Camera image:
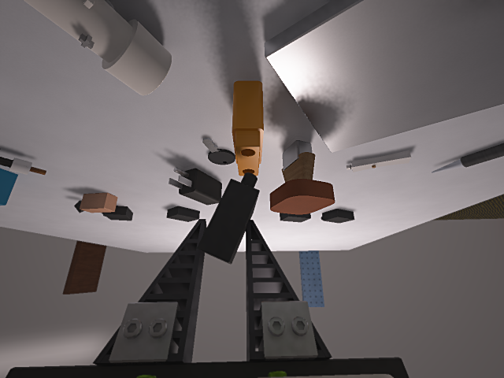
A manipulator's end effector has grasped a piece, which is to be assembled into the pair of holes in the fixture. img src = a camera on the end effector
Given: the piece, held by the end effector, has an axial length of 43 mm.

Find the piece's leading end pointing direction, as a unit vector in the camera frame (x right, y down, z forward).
[0.38, -0.86, 0.33]
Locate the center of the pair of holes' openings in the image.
(248, 163)
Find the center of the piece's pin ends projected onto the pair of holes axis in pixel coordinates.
(248, 186)
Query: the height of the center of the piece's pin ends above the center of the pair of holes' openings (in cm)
1.49 cm
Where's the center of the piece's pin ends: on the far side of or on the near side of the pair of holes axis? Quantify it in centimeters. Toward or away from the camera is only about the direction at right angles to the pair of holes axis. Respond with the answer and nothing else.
near side, 0.34 cm
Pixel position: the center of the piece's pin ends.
(250, 184)
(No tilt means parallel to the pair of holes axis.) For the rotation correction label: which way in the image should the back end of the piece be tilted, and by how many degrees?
Right, 22.6°
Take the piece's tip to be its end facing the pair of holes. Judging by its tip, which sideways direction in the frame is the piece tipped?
Right
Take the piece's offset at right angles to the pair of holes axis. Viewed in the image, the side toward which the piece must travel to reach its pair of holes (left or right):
Left
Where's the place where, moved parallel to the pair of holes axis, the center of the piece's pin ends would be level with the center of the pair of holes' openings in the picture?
(250, 160)
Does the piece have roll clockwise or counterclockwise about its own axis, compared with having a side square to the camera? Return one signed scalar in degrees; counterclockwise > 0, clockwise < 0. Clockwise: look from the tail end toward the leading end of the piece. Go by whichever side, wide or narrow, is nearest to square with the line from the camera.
5.4
